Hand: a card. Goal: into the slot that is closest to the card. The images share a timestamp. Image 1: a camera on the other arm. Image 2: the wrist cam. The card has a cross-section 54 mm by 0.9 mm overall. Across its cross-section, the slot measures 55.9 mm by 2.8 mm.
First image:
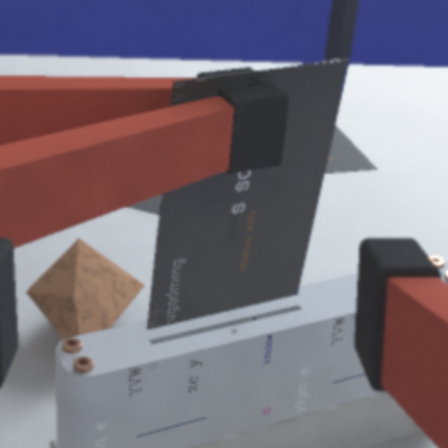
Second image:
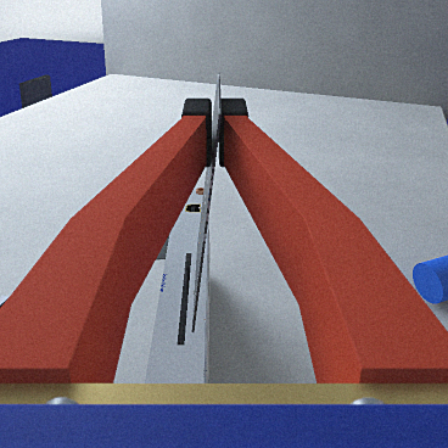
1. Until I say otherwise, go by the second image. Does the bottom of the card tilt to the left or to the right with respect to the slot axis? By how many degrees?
7 deg left

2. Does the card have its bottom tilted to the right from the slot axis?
no

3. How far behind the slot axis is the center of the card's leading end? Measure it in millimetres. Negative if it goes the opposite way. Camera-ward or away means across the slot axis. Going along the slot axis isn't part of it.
-5

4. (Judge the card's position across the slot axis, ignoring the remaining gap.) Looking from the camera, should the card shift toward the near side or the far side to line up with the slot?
Far side

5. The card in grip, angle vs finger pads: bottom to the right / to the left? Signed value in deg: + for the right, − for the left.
-7

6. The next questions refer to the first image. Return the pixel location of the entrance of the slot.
[227, 324]

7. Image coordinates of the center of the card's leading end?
[224, 311]

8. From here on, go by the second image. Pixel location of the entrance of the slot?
[185, 292]

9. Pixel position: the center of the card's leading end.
[195, 282]

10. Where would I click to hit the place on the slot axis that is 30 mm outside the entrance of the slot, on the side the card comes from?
[184, 233]

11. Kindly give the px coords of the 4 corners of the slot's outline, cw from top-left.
[186, 253], [191, 253], [184, 344], [177, 344]

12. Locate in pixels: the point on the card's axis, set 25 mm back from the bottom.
[202, 231]

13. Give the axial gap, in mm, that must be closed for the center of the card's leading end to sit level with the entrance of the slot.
9 mm

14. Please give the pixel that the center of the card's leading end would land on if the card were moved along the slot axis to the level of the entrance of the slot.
[196, 300]

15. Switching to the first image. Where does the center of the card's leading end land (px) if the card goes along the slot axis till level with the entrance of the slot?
[222, 335]
